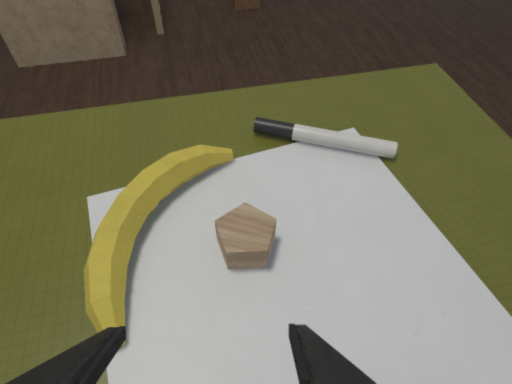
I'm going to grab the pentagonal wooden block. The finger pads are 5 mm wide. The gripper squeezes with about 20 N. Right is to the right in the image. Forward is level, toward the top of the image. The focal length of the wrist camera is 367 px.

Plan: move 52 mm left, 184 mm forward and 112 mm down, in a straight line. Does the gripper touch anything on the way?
Yes.
